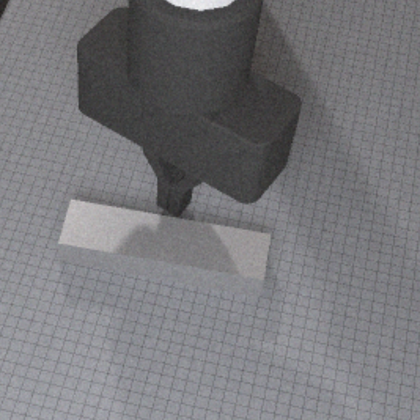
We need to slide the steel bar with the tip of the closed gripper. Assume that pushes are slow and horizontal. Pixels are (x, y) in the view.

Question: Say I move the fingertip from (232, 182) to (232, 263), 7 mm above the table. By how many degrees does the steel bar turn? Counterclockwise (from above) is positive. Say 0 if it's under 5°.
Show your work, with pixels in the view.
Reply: In the view, it goes mostly down.
The center of mass is at (164, 247).
The push's line passes right of the center of mass.
Pushing down, right of the center of mass, turns it clockwise.
Answer: -20
